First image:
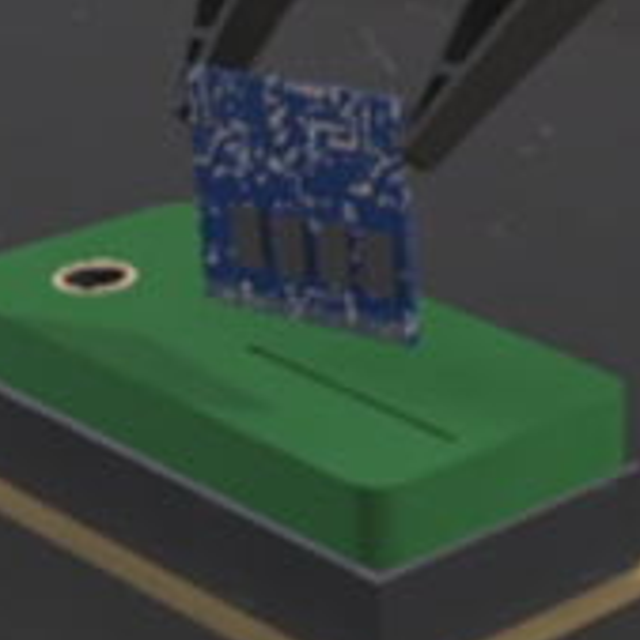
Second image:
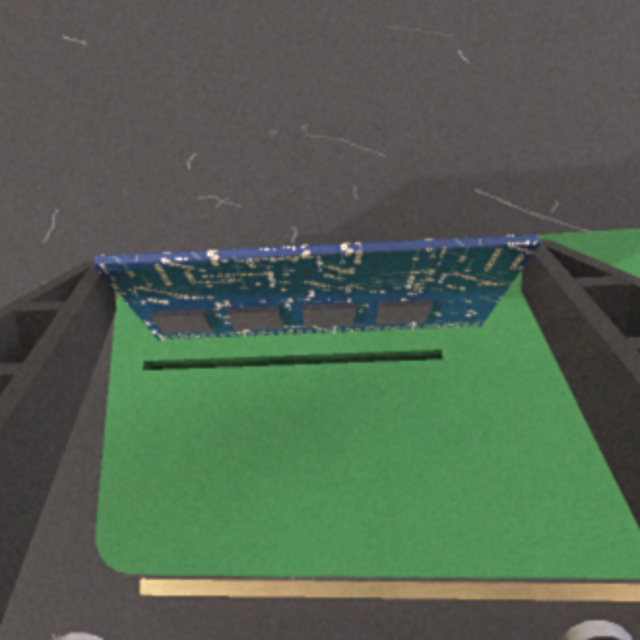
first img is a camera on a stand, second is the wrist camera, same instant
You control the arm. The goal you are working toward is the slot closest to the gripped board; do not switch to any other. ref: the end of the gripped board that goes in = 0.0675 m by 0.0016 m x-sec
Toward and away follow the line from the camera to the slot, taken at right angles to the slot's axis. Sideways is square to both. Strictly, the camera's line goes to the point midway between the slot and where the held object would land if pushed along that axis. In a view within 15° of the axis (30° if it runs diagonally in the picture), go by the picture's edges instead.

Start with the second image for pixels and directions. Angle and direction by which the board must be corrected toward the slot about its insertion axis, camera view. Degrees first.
1.8° clockwise
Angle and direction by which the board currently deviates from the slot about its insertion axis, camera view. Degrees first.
1.8° counterclockwise
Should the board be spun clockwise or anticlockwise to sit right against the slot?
clockwise
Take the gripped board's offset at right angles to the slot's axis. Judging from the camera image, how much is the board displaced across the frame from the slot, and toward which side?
9 mm toward the right
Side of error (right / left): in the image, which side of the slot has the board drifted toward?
Right
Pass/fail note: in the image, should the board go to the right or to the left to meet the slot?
To the left
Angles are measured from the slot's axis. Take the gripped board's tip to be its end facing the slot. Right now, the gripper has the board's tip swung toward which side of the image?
Left
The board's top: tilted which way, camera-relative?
Toward the camera.
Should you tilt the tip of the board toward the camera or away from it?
toward
